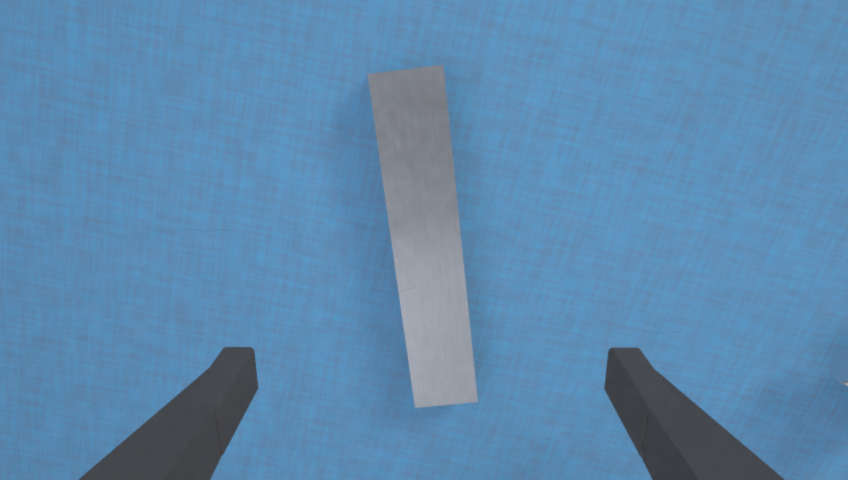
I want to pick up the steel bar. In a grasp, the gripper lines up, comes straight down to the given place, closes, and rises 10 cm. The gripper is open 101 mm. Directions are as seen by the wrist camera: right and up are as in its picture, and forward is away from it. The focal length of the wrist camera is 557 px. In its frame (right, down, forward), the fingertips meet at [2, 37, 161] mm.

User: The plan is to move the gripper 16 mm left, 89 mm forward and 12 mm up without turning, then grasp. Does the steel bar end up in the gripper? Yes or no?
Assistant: No

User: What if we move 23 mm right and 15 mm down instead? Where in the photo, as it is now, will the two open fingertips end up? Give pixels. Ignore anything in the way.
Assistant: [335, 418] and [685, 419]

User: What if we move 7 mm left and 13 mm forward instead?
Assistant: [247, 358] and [569, 359]
